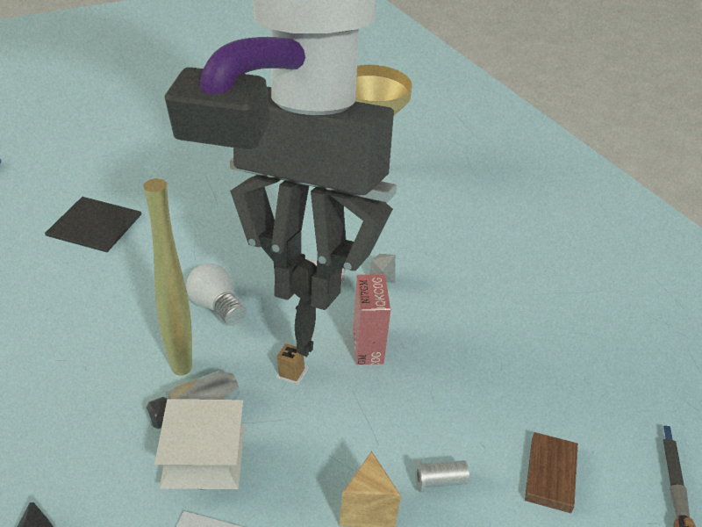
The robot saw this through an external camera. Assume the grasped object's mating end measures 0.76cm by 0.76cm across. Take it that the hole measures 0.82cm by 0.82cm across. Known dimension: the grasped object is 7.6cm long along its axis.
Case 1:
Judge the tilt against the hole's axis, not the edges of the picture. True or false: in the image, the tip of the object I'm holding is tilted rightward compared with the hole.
False
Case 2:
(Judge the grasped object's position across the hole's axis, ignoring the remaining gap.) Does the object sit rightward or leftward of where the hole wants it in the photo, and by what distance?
Rightward, 9.6 mm
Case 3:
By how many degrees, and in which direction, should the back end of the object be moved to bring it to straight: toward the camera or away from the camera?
5°, away from the camera
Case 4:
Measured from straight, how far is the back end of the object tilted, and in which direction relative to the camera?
5°, toward the camera
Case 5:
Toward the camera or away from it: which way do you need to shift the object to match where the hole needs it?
Away
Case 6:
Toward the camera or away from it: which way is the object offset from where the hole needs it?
Toward
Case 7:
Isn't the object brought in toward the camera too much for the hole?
Yes
